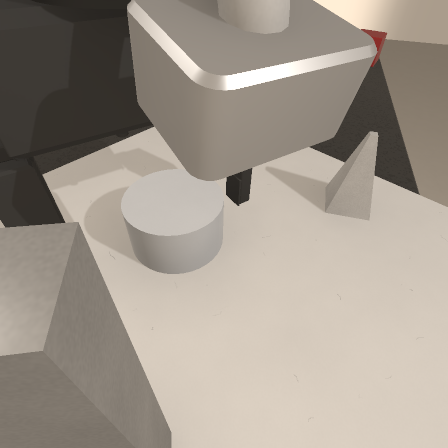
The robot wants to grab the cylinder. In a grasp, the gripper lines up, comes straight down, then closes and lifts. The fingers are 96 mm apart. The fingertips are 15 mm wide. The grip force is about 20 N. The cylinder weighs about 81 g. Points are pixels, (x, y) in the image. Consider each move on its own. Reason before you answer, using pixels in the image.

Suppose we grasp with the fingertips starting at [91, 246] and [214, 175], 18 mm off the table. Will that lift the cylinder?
Way in: clear.
The fingers overlap it by 15 mm from their tips.
Width at the pads: 56 mm
Once gripped, the pads press on it about 15° from head-on.
Weight: about 81 g
Center of mass: [175, 219], 14 mm horizontally from the middle of where it's gripped
The pads can hold that.
Answer: Yes

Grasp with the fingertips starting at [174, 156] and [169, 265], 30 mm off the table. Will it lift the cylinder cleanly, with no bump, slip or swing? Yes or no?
Way in: clear.
The fingers overlap it by 4 mm from their tips.
Width at the pads: 58 mm
Once gripped, the pads press on it head-on.
Weight: about 81 g
Center of mass: [175, 219], 1 mm horizontally from the middle of where it's gripped
The pads can hold that.
Answer: Yes

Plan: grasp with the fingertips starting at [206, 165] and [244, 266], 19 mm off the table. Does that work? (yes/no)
Way in: clear.
The fingers overlap it by 15 mm from their tips.
They meet a corner or a slope.
That's too steep for friction to hold.
Answer: no

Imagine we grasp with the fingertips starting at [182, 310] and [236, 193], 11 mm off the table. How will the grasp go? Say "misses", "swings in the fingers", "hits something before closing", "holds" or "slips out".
Way in: clear.
The fingers overlap it by 22 mm from their tips.
They meet a corner or a slope.
That's too steep for friction to hold.
Answer: slips out

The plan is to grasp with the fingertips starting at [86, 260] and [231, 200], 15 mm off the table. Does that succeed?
Way in: clear.
The fingers overlap it by 18 mm from their tips.
Width at the pads: 58 mm
Once gripped, the pads press on it head-on.
Weight: about 81 g
Center of mass: [175, 219], 2 mm horizontally from the middle of where it's gripped
The pads can hold that.
Answer: Yes.

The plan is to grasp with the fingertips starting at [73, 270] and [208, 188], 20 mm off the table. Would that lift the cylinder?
Way in: clear.
The fingers overlap it by 14 mm from their tips.
Width at the pads: 58 mm
Once gripped, the pads press on it head-on.
Weight: about 81 g
Center of mass: [175, 219], 5 mm horizontally from the middle of where it's gripped
The pads can hold that.
Answer: Yes

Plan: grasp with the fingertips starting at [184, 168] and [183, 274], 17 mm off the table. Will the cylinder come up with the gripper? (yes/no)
Way in: clear.
The fingers overlap it by 16 mm from their tips.
Width at the pads: 58 mm
Once gripped, the pads press on it head-on.
Weight: about 81 g
Center of mass: [175, 219], 5 mm horizontally from the middle of where it's gripped
The pads can hold that.
Answer: yes

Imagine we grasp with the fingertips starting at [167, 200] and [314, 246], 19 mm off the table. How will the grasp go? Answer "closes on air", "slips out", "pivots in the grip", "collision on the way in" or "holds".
Way in: a finger hits the cylinder at [157, 189].
Answer: collision on the way in
